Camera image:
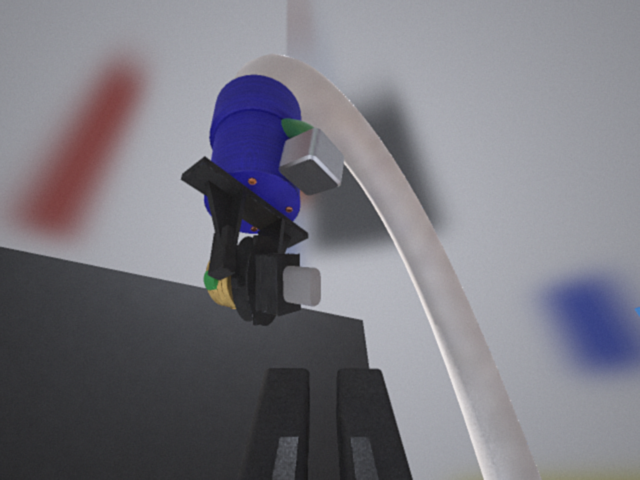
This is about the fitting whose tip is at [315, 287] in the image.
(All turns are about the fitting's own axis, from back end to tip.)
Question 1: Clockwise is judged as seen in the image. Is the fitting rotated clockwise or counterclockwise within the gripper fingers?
Counterclockwise

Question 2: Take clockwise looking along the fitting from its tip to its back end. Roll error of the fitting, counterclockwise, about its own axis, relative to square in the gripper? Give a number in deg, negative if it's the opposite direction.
27.6

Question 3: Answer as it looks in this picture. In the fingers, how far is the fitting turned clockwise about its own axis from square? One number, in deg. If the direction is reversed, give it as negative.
-27.6

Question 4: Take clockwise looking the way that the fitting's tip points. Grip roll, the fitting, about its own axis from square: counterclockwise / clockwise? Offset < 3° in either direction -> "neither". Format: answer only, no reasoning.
Clockwise
